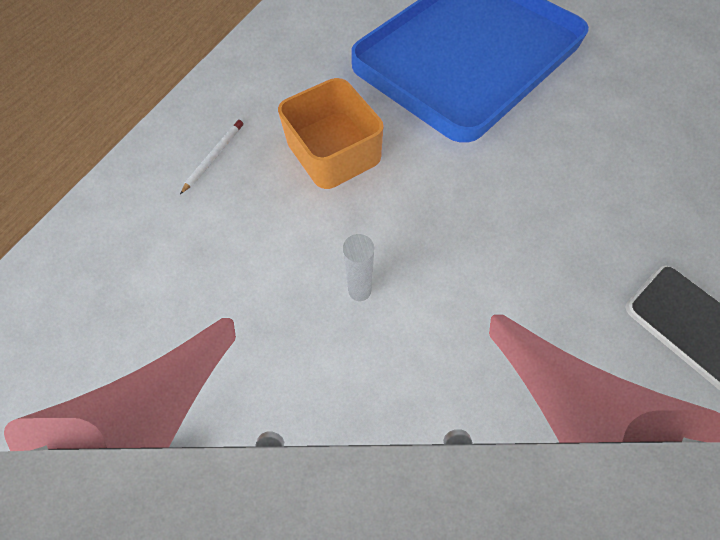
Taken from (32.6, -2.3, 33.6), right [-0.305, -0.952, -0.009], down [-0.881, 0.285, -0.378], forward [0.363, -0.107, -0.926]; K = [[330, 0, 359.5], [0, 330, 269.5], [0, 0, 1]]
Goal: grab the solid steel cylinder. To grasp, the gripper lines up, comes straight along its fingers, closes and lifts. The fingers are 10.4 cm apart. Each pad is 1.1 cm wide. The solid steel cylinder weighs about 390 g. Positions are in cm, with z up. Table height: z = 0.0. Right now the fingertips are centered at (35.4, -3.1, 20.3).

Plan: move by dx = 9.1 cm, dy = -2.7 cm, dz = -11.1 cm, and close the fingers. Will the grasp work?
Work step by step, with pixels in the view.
Open fingertips: (297, 243) and (423, 241)
Their height above the table: 9.2 cm
Way in: clear.
The fingers overlap it by 2.0 cm from their tips.
Width at the pads: 2.4 cm
Once gripped, the pads press on it head-on.
Weight: about 390 g
Center of mass: (359, 272)
The pads can hold that.
Answer: Yes
